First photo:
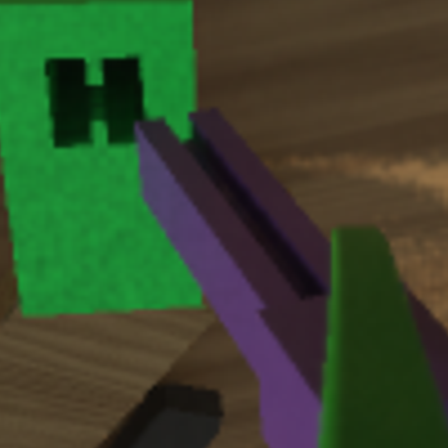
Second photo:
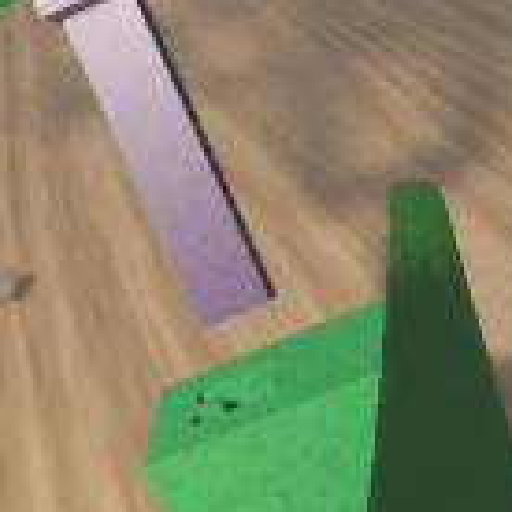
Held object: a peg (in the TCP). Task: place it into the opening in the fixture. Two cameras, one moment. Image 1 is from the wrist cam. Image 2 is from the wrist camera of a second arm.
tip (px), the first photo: [179, 153]
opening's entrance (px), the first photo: [97, 102]
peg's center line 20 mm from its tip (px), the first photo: [231, 224]
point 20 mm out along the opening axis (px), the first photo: [98, 173]
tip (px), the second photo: [240, 311]
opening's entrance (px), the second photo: [234, 391]
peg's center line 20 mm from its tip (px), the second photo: [184, 187]
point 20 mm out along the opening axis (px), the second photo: [173, 271]
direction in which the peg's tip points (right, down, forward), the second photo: [0.40, 0.91, 0.11]
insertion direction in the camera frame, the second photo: [0.38, 0.86, 0.34]
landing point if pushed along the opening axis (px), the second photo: [261, 353]
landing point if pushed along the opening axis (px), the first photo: [175, 128]
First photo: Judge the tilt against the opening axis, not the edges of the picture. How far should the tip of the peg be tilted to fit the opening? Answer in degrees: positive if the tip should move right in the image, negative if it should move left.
+14°
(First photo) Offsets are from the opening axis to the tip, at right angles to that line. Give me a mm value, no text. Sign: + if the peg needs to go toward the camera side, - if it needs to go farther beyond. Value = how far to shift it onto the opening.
4
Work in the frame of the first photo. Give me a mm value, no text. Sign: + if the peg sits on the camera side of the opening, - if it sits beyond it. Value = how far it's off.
-4
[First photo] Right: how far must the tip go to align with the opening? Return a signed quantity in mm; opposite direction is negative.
-10
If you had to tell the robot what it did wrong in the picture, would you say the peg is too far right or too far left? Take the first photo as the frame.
I'd say it's too far right.
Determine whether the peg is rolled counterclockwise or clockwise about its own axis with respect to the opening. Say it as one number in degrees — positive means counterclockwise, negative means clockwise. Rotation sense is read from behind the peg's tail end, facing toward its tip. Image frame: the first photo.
2
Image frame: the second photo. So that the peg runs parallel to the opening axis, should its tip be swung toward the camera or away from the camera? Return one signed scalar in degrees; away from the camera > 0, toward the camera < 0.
14
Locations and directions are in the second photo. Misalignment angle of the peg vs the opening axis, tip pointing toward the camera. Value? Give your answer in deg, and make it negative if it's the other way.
14
